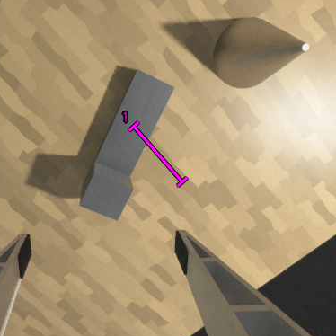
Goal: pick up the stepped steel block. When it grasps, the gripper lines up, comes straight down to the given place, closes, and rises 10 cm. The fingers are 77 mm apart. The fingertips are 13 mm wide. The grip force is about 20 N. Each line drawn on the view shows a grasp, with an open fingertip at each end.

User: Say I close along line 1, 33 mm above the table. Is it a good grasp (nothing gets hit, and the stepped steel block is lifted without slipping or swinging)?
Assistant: No
